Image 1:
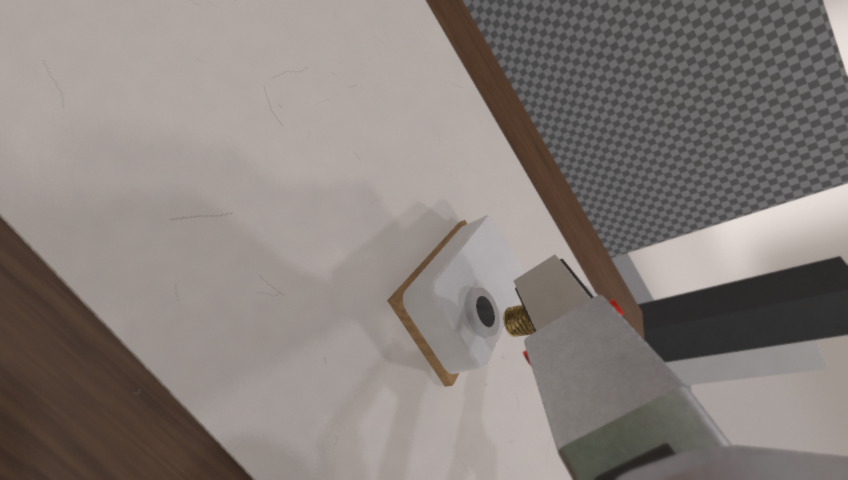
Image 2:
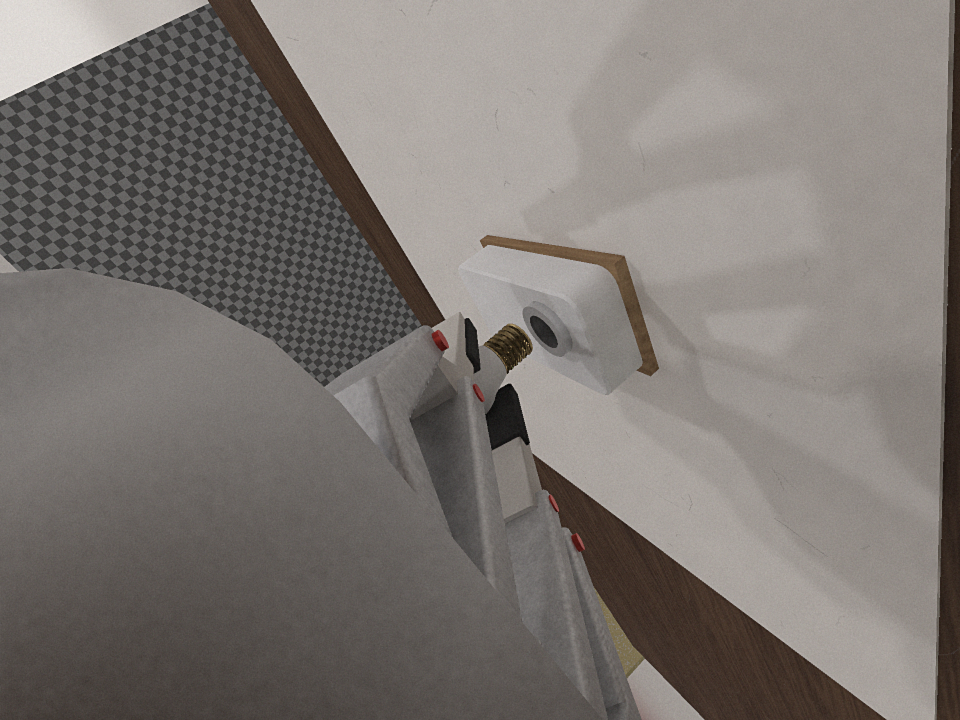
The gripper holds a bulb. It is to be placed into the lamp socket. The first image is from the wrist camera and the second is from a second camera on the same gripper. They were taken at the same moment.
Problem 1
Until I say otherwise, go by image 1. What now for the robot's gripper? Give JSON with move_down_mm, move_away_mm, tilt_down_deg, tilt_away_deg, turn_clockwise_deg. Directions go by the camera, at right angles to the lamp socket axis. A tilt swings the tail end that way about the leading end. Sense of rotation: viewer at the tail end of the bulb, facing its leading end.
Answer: {"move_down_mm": -7.8, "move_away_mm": -0.3, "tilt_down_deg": -4, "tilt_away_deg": 5, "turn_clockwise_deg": 0}
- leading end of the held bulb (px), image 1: [511, 322]
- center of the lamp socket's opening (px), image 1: [485, 311]
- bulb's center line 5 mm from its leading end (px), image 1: [520, 320]
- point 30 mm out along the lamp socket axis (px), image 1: [542, 294]
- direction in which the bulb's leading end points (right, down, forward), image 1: [-0.70, 0.27, 0.66]
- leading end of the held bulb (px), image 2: [519, 337]
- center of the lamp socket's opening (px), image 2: [543, 332]
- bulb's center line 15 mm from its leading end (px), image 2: [490, 363]
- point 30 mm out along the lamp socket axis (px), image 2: [483, 380]
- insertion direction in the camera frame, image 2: [0.76, -0.60, 0.24]
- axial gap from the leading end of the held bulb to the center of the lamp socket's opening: 11.2 mm
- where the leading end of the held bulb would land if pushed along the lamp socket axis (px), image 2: [542, 319]
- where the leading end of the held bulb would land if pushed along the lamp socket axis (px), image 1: [490, 327]
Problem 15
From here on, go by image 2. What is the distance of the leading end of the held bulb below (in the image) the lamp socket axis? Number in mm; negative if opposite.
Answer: -3.9
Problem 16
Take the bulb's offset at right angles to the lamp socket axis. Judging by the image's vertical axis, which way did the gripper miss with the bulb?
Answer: Up
